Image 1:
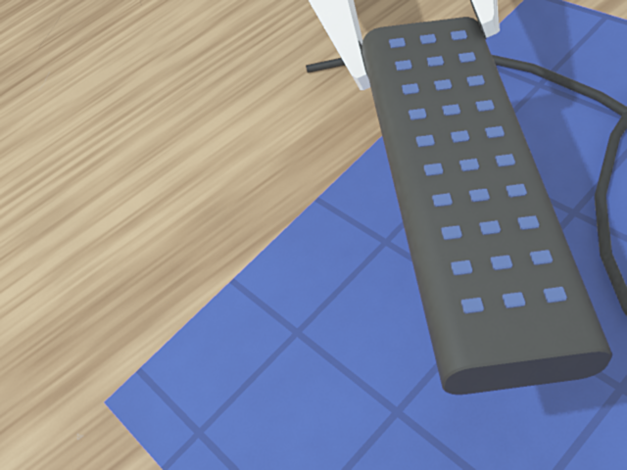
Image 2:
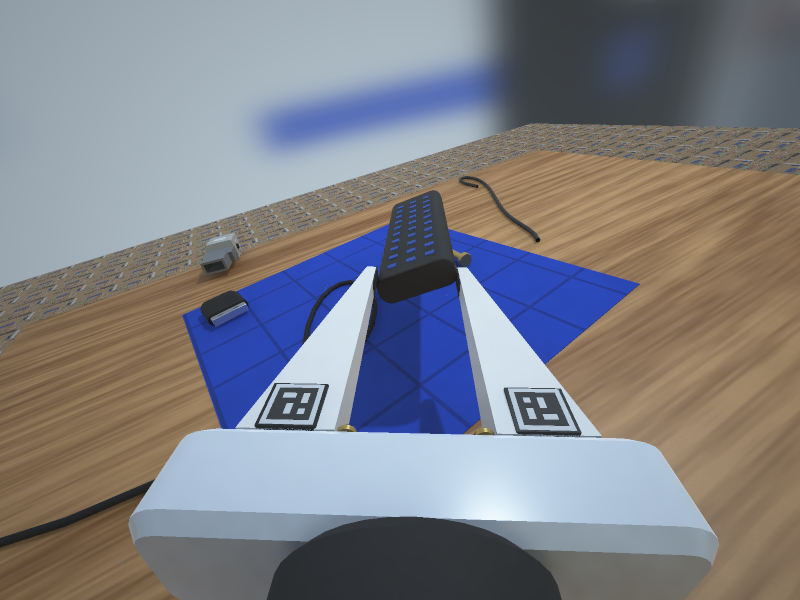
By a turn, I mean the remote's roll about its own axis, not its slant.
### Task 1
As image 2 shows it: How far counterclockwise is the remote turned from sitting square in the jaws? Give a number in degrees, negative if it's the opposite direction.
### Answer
+21
